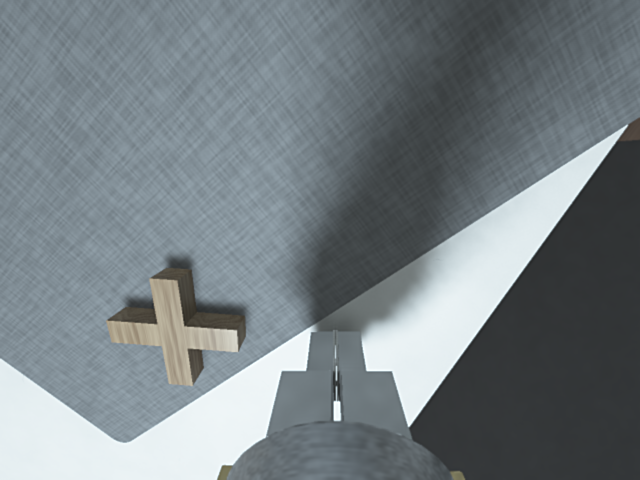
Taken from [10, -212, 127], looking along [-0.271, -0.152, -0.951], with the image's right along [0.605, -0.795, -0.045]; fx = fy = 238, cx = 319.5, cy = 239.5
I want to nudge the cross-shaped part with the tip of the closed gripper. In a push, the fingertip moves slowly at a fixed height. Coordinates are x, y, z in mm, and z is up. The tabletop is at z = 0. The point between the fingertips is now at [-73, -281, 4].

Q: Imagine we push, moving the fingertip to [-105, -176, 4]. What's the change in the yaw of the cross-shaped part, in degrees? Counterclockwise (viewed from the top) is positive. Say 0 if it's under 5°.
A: 45

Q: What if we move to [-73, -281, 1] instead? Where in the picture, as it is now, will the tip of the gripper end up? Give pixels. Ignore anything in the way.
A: [335, 339]

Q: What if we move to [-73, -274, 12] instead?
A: [326, 345]
